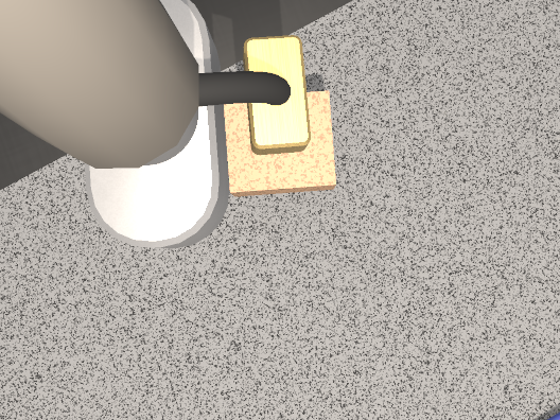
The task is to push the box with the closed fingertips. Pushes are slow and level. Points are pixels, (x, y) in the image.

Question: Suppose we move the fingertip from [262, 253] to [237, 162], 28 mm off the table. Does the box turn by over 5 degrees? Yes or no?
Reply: Yes
